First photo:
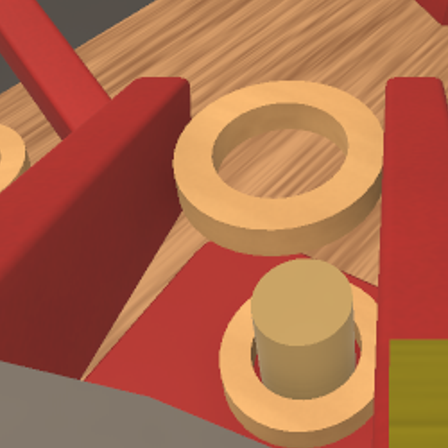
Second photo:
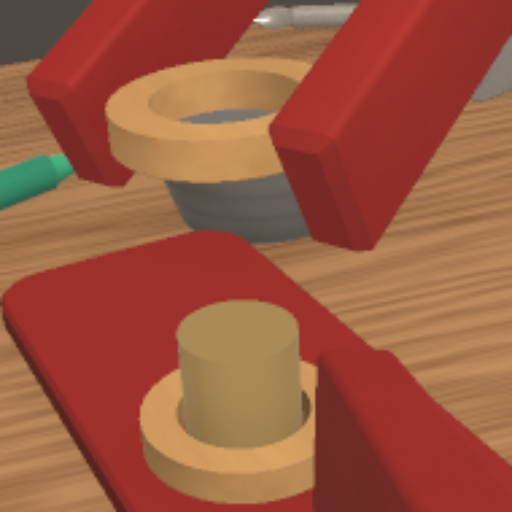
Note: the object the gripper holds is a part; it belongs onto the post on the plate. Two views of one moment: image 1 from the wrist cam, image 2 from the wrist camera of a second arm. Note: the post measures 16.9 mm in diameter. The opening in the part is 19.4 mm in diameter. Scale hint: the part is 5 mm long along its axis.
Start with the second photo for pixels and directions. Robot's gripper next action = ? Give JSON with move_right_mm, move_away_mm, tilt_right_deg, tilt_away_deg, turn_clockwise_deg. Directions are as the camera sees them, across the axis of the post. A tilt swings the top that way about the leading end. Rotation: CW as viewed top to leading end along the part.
{"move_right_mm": -0.7, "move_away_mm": 0.8, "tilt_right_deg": 0, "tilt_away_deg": 0, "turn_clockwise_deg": 0}
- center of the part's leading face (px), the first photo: (283, 174)
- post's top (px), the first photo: (302, 300)
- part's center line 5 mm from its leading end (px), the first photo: (280, 149)
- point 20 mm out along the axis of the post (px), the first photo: (294, 218)
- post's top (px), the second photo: (237, 329)
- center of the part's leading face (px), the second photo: (227, 135)
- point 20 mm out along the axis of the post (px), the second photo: (227, 198)
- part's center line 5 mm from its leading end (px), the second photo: (224, 98)
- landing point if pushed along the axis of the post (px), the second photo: (242, 332)
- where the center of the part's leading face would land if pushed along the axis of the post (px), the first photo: (296, 299)
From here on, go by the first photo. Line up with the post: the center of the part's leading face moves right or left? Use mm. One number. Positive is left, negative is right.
-1.0
